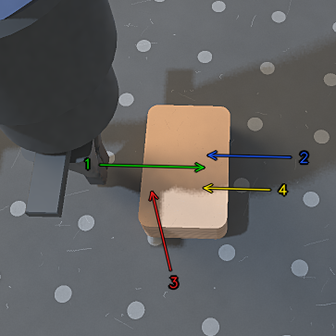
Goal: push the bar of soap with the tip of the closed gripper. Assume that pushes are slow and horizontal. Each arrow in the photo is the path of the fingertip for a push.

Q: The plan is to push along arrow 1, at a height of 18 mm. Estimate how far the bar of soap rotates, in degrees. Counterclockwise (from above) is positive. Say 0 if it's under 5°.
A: 0
